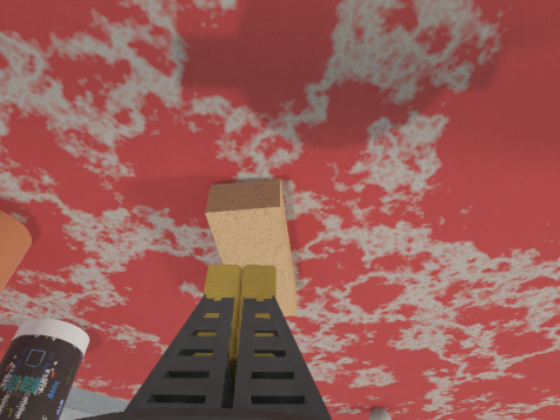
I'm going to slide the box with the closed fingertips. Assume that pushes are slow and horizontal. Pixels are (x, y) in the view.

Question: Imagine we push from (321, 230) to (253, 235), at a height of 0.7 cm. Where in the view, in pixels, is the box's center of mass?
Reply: (258, 257)

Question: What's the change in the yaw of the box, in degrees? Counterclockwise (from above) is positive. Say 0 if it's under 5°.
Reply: 28
